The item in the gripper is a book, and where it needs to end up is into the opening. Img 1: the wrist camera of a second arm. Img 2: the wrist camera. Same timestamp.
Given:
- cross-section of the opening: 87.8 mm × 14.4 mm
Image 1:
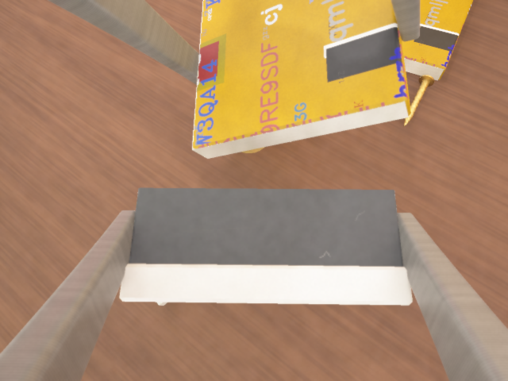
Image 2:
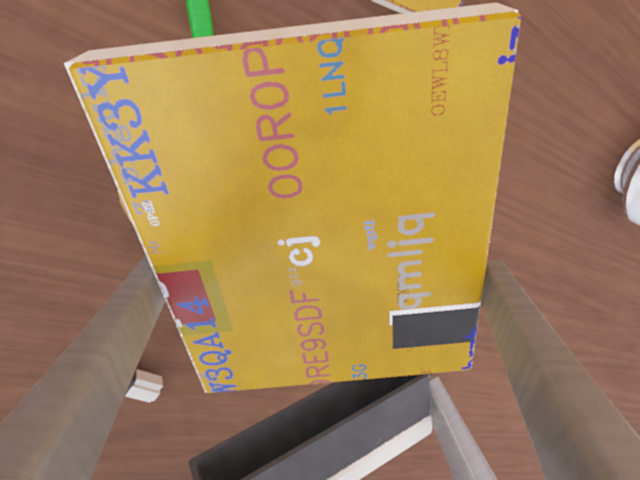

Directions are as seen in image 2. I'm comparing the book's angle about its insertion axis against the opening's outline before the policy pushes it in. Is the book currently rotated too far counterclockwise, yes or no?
No.

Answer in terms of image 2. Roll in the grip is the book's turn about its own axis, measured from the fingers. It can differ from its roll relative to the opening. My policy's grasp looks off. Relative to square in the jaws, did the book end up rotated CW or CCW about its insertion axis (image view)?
CCW

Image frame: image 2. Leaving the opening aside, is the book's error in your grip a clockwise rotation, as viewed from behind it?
No

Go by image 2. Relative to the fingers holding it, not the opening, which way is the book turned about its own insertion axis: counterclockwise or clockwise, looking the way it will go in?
Counterclockwise

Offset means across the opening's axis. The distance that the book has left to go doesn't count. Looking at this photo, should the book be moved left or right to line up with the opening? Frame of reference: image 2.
It should be moved left.

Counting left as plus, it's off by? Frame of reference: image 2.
-10 mm

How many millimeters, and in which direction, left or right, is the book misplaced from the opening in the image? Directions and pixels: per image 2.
10 mm, right
